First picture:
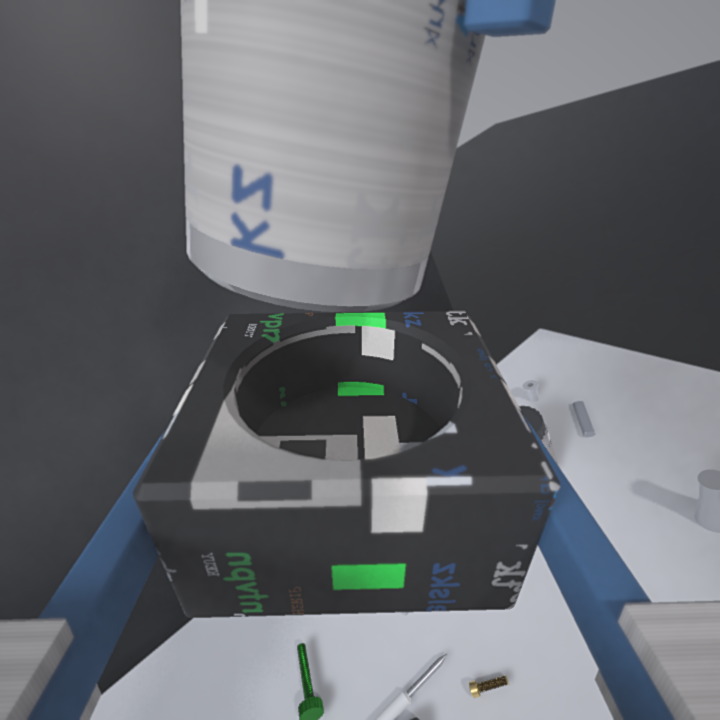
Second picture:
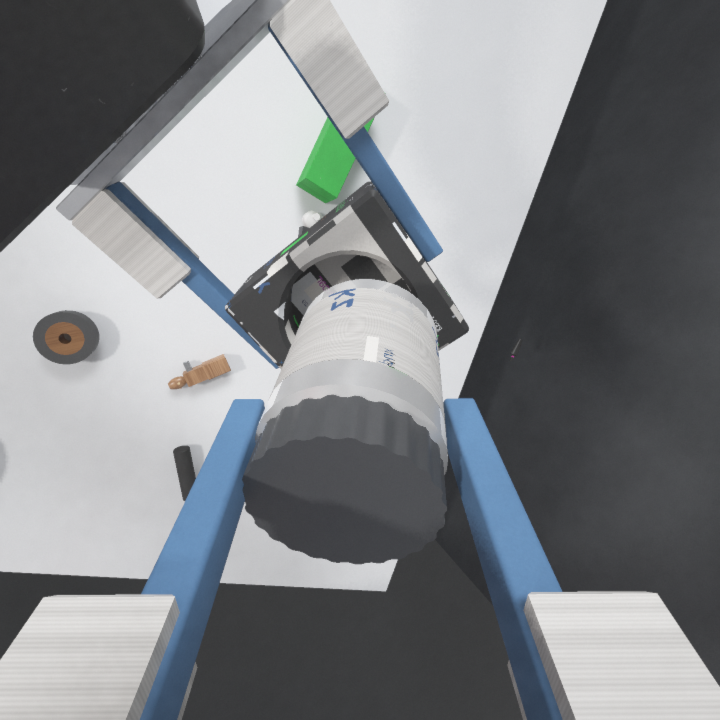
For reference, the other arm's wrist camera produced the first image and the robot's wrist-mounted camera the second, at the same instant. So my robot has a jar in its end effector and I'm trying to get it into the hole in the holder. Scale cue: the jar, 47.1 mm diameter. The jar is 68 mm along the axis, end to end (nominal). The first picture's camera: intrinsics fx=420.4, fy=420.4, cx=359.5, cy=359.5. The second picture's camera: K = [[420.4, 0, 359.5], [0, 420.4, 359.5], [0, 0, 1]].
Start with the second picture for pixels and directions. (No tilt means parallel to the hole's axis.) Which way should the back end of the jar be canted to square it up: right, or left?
It should be canted right.

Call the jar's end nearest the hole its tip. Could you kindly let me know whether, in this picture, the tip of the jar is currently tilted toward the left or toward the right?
The tip is tilted toward the right.

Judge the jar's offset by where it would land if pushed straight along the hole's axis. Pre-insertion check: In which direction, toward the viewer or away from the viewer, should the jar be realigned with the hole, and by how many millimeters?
Away from the viewer, 4.0 mm

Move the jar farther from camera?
Yes

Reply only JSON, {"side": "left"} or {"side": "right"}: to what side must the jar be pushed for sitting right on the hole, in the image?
{"side": "left"}

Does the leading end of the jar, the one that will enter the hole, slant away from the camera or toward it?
toward

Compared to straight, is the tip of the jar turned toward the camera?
Yes

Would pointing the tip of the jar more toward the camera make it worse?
Yes
